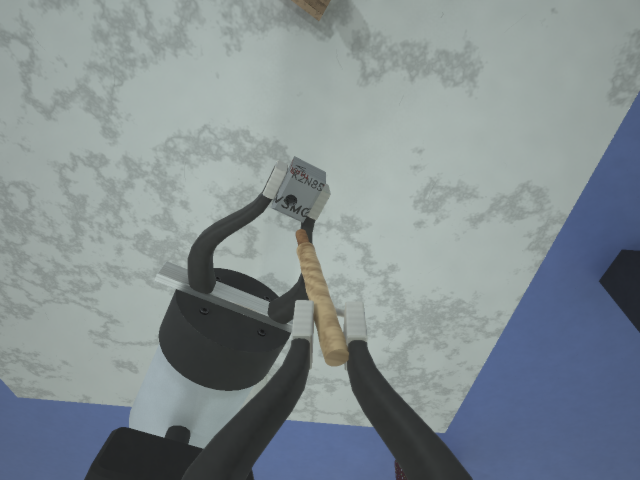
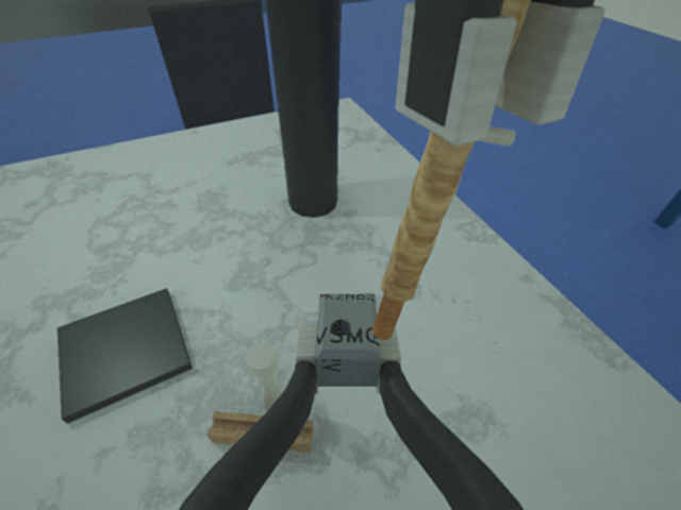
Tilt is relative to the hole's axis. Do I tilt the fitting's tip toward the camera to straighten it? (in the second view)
No.

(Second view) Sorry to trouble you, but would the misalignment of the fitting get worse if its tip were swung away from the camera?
No

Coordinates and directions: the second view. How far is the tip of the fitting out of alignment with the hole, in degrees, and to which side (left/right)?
10 degrees, left

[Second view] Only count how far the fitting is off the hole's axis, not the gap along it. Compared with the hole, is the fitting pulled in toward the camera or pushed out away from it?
Pulled in

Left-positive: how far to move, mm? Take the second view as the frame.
11.2 mm

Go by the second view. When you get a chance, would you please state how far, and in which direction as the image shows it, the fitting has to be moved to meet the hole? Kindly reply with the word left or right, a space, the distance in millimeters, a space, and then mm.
left 11.2 mm

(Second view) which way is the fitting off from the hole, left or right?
right
